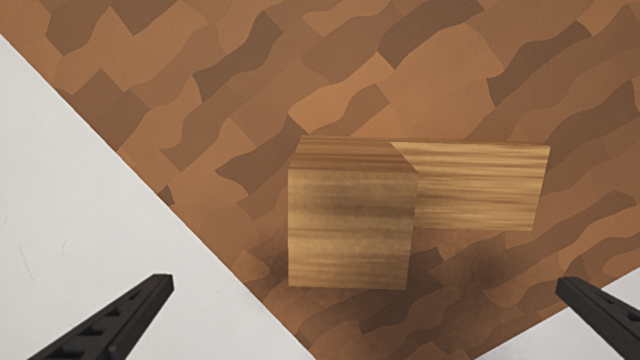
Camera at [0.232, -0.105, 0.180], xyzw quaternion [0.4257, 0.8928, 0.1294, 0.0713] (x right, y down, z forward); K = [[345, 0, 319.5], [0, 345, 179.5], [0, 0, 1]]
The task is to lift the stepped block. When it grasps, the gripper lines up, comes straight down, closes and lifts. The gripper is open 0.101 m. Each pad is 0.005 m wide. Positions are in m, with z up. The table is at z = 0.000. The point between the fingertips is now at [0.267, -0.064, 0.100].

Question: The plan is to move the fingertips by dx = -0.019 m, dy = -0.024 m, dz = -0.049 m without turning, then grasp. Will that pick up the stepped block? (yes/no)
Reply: no

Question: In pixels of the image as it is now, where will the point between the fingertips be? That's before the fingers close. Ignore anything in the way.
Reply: [334, 138]

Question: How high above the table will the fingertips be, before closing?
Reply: 0.051 m

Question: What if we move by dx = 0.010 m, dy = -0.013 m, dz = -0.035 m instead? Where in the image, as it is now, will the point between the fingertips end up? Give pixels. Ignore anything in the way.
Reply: [307, 227]

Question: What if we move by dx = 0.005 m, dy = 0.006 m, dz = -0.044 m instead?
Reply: [355, 235]
